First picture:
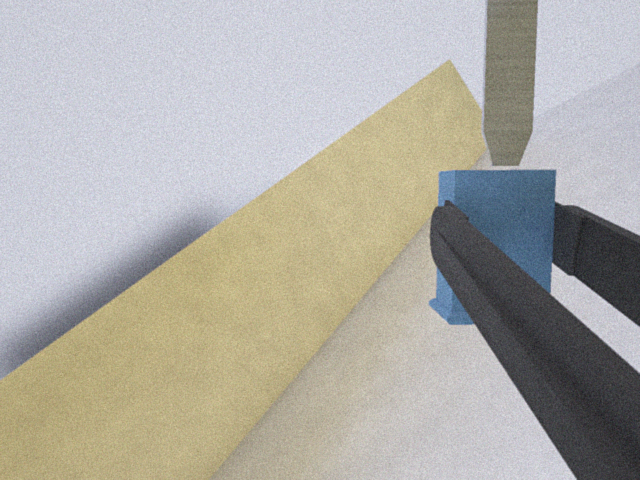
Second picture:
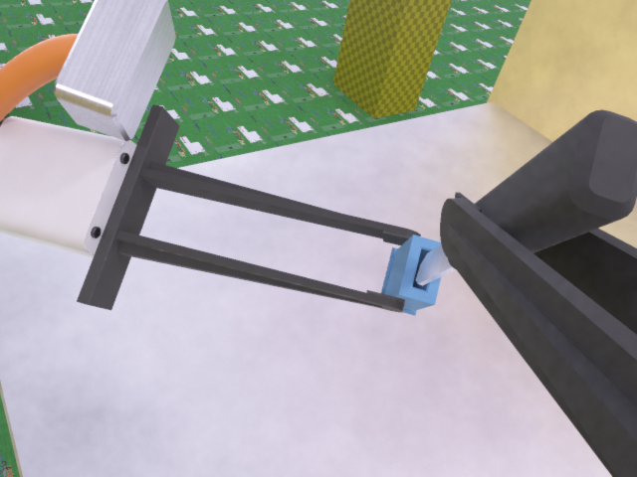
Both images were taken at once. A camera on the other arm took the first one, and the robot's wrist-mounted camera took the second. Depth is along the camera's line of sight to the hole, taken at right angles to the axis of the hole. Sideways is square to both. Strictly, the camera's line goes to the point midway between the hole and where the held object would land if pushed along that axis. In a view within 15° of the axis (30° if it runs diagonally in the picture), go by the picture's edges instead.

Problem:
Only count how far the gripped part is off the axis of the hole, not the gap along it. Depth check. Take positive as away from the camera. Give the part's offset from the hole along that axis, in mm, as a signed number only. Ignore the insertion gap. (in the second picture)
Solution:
-3
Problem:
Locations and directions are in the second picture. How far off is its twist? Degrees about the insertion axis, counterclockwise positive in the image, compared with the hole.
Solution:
-4
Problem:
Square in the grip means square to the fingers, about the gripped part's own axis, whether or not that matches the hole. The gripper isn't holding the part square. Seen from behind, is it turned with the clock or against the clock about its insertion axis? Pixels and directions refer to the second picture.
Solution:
It's turned with the clock.
